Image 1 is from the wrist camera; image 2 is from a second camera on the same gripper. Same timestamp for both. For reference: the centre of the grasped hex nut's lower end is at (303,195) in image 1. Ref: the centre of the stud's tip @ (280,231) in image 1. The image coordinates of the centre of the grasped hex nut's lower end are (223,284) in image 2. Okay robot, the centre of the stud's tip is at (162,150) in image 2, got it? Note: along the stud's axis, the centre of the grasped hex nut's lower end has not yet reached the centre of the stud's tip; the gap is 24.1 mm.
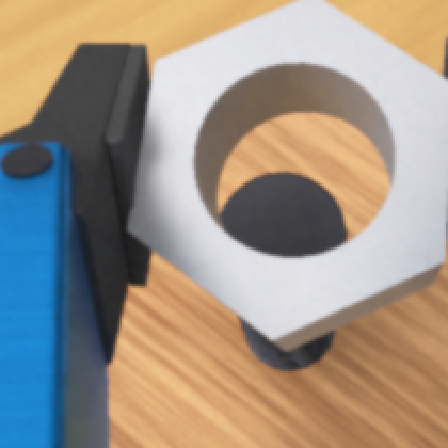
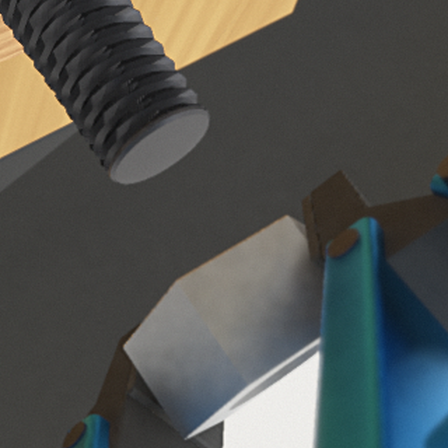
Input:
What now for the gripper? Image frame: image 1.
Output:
Tilt the grasped hex nut's rear end 4° to the right and 6° further from the camera, pivoting on its leading end. Shift the grasped hex nut 3.3 mm to the left and 3.0 mm further from the camera. Then slide it straight on.
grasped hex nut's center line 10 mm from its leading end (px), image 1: (298,174)
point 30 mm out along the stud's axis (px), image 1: (274,155)
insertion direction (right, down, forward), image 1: [0.00, 0.40, 0.92]
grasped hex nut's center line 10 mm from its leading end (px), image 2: (258,335)
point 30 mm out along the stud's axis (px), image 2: (265,300)
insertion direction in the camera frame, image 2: [-0.56, -0.83, 0.05]
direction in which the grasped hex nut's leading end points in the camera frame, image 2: [-0.57, -0.80, 0.16]
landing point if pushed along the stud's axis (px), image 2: (139,162)
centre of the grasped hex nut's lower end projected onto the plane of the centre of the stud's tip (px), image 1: (304,250)
